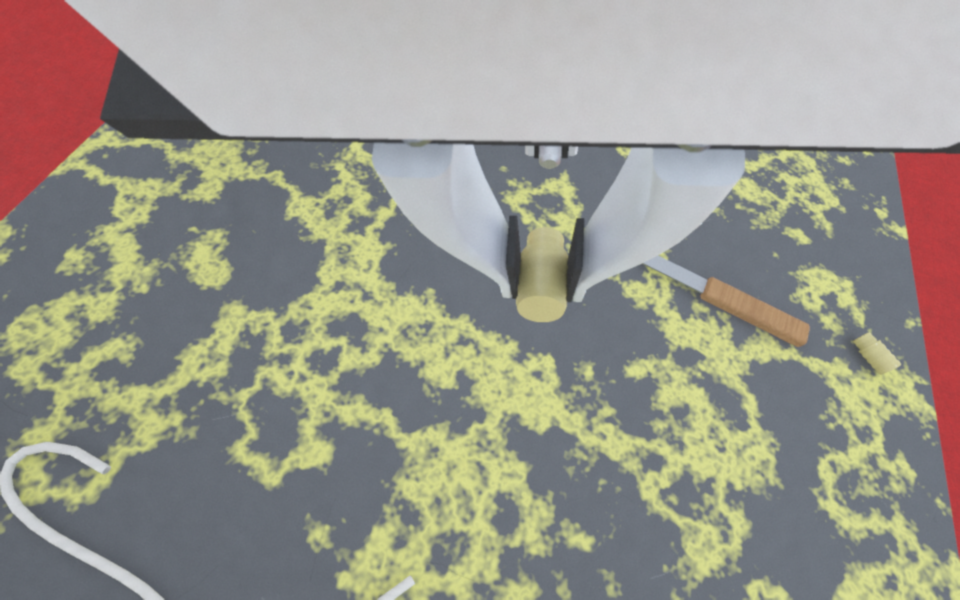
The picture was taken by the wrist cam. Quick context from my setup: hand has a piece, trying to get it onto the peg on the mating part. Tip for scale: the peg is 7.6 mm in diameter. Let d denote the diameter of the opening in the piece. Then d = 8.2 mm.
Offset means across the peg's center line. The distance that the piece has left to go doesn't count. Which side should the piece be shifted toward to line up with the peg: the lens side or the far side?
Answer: the lens side
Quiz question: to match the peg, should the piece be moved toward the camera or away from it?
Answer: Toward it
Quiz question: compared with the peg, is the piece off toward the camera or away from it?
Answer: Away from it
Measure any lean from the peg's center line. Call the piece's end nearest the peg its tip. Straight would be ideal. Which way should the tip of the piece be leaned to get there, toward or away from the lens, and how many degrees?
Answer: Toward the lens, 10°
